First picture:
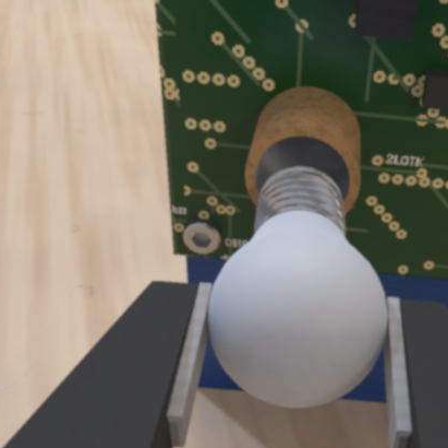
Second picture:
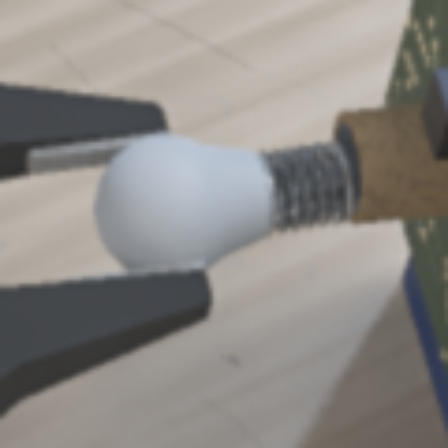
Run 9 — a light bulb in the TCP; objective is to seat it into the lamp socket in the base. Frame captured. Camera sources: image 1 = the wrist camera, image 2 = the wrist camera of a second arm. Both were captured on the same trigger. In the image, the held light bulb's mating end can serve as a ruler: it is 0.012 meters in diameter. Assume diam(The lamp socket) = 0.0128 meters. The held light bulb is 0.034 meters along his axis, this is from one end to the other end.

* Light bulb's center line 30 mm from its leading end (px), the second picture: [129, 214]
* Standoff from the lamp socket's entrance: 0.5 mm
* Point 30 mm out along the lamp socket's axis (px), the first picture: [283, 323]
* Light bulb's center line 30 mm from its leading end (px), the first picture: [297, 350]

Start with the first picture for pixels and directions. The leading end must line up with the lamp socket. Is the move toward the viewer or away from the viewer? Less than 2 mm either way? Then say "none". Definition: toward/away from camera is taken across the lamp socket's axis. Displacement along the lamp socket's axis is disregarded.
Toward
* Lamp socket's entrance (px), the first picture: [302, 180]
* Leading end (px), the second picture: [341, 181]

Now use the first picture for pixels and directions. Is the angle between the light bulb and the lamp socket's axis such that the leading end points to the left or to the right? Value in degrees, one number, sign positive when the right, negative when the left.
-3

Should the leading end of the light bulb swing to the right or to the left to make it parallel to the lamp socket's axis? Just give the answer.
Right
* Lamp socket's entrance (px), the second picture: [348, 167]
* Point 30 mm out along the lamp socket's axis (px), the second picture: [131, 190]
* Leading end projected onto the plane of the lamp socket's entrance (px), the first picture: [301, 201]
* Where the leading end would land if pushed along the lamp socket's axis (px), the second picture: [344, 181]
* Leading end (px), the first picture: [300, 203]
